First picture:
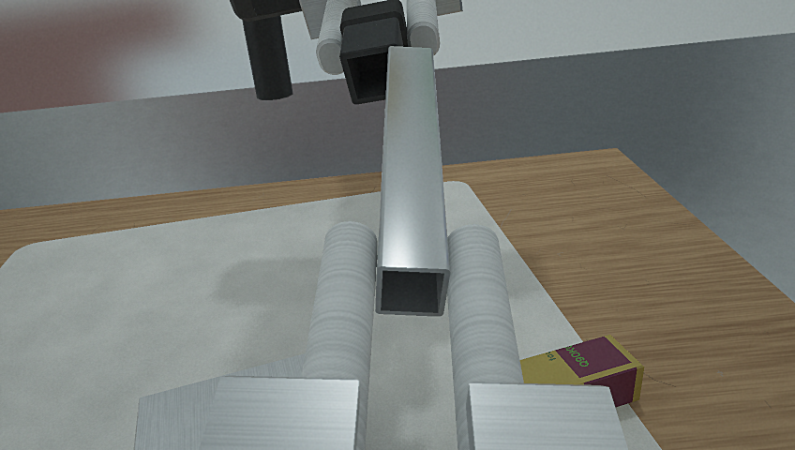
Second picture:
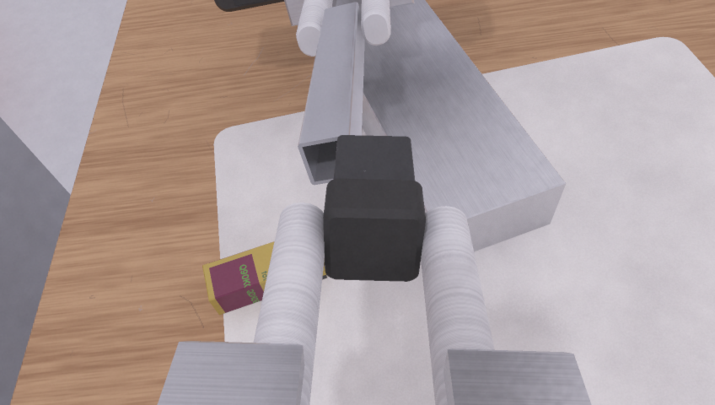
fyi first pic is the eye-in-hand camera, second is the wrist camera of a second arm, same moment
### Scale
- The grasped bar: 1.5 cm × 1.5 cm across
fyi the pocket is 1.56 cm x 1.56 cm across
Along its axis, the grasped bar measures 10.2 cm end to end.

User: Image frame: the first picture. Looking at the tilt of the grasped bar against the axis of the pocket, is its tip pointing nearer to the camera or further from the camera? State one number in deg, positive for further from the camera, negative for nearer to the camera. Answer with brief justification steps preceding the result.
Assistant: If it were straight, the grasped bar would be seen about 28° from end-on
It's seen about 26° from end-on
Its back end leans 28 - 26 = 2° nearer to the camera, so its tip points further from the camera
So: 2
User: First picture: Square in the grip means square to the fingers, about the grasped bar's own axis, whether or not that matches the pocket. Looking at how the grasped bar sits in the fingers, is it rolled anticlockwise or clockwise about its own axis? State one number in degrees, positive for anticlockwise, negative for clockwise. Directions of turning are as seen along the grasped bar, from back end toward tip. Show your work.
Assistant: Across its tip, its midline runs from (387, 66) to (431, 69)
Square in the fingers, that would run from (387, 67) to (431, 68)
So it's rolled about 2° clockwise
So: -2
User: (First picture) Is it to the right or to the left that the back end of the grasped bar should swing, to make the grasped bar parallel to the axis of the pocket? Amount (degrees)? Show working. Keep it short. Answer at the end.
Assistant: Tip at (409, 68)
50 mm back along its center line: (410, 151)
If it were straight, that would be at (411, 155)
The difference has a component of 1.3 px to the left
At about 3.6 px/mm, that's 1.3 / 3.6 = 0.4 mm
Its back end leans asin(0.4 / 50) = 0° that way
So: 0°
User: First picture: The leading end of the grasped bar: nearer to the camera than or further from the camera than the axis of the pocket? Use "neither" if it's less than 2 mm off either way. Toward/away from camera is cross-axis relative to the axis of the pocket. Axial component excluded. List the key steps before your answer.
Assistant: The first picture: tip at (409, 68), pocket at (374, 75)
The second picture: tip at (329, 161), pocket at (373, 165)
Let g be the gap along the axis, d the offset away from the first picture's camera, and s the offset to the right in the first picture
s ≈ 12.0 mm
In the first picture it looks -3.5 mm out along the axis: 0.48 g + 0.88 d - 0.05 s = -3.5
In the second picture it looks 1.3 mm out along the axis: 0.57 g - 0.81 d - 0.15 s = 1.3
Solving: g = 0.4 mm, d = -3.5 mm
So: Nearer
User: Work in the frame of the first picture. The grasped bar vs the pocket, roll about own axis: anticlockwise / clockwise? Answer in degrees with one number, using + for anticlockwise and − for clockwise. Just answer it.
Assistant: -14
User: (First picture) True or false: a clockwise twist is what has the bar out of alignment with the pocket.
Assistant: True
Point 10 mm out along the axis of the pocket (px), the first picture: (373, 90)
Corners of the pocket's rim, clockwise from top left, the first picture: (346, 59), (392, 51), (400, 91), (357, 99)
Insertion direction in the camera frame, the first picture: [0.01, -0.69, 0.72]
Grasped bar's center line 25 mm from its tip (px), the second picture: (334, 115)
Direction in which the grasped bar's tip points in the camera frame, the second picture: [-0.03, 0.66, -0.75]
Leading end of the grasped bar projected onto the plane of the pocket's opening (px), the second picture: (329, 161)
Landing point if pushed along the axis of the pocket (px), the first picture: (409, 67)
